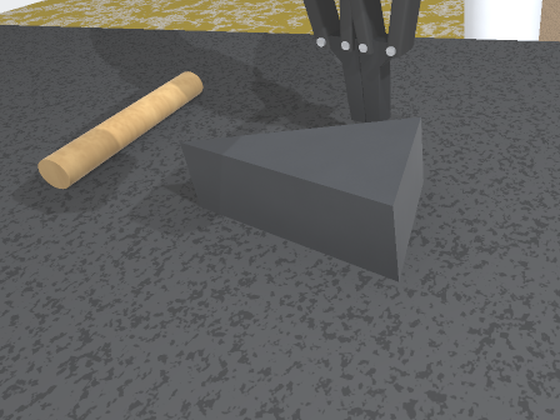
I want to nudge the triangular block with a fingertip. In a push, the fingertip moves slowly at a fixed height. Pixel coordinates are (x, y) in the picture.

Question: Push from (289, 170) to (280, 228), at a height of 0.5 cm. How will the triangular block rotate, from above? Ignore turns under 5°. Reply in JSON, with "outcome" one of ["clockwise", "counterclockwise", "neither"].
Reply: {"outcome": "counterclockwise"}
